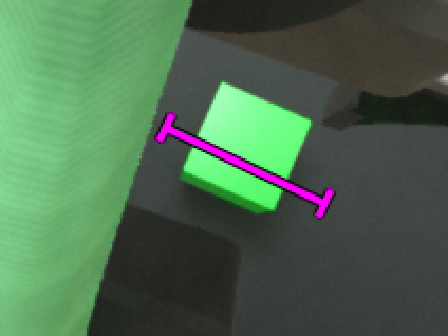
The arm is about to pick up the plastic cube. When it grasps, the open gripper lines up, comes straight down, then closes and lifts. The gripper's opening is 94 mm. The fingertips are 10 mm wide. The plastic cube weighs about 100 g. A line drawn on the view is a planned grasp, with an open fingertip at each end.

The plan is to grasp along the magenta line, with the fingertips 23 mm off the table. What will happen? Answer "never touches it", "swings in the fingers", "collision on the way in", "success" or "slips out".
success
